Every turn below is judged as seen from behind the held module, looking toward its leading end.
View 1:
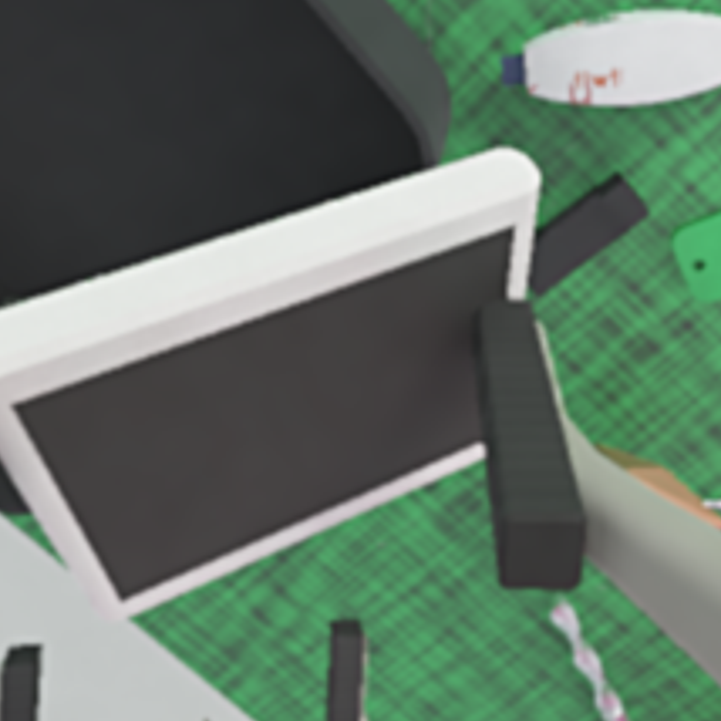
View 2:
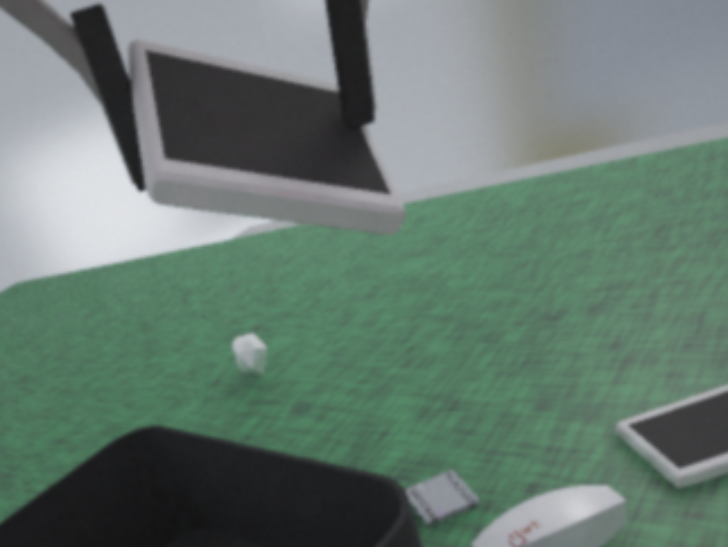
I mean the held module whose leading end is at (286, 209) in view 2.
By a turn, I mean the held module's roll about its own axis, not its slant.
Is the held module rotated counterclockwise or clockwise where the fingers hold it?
counterclockwise

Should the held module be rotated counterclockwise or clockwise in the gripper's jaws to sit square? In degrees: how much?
clockwise, 26°

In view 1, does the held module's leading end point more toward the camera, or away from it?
away
